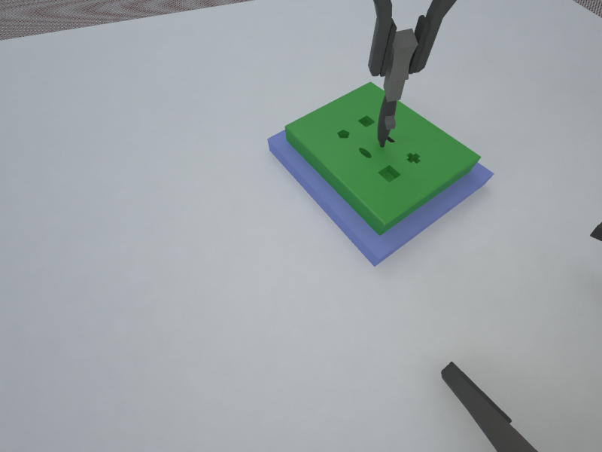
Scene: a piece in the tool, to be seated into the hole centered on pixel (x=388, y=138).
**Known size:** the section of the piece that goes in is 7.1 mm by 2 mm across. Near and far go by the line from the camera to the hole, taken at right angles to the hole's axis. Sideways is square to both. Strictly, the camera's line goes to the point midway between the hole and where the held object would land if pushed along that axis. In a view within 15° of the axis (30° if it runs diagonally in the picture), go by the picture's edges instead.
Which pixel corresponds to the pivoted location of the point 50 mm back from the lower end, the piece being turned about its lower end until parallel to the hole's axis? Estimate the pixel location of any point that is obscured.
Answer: x=410, y=44
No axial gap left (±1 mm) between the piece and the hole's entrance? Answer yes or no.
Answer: Yes
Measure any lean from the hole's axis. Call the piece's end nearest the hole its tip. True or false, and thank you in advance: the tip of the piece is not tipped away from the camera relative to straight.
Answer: False
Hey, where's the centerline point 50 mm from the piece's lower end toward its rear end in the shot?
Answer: x=399, y=57
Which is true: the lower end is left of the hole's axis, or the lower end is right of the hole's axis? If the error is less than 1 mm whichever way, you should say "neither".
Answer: Left
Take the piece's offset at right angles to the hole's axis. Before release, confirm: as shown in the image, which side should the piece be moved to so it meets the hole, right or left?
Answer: Right
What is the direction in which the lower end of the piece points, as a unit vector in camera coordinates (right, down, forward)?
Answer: [0.16, 0.36, 0.92]
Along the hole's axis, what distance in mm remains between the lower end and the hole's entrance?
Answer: 0 mm
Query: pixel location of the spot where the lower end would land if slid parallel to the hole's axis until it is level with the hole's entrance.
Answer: x=380, y=144
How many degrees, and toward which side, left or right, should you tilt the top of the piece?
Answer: 3 degrees, right
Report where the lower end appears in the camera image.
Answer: x=380, y=144
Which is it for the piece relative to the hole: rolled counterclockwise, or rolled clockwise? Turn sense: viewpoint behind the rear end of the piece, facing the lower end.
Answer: Clockwise
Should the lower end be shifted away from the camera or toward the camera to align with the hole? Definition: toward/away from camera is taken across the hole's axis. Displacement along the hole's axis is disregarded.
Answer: Away
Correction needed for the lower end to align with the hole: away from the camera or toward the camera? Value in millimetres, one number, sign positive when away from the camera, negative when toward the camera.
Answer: +6
